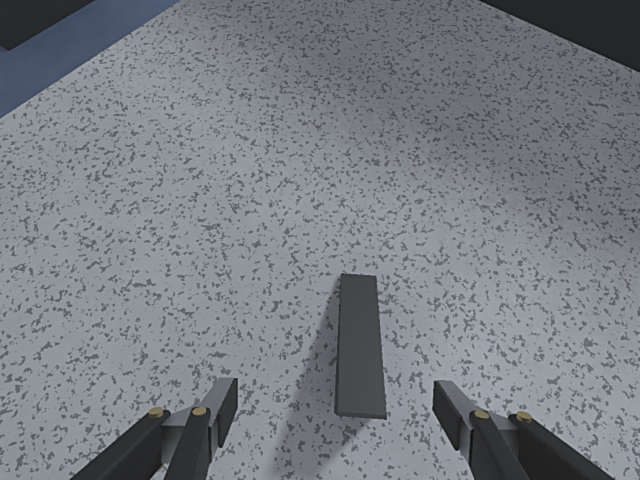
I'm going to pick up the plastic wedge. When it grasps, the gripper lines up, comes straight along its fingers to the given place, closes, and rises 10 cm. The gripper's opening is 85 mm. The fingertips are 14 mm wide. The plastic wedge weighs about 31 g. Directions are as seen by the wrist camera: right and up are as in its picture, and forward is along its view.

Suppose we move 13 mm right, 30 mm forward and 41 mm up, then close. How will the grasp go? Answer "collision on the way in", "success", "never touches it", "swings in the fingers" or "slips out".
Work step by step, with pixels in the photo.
Open fingertips: (276, 288) and (438, 291)
Their height above the table: 38 mm
Way in: clear.
Between the pads: nothing. They close 25 mm to the side of it.
Answer: never touches it

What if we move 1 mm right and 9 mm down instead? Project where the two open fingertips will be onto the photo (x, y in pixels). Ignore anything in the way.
(240, 413) and (435, 415)

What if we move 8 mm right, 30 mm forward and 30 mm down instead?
(266, 425) and (429, 427)

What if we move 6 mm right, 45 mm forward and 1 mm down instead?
(266, 360) and (416, 362)

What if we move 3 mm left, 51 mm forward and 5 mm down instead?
(253, 362) and (399, 364)

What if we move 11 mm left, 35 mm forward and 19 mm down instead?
(232, 399) and (390, 401)

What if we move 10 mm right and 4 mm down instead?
(261, 401) and (456, 404)

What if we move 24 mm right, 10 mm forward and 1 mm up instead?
(294, 381) and (476, 384)
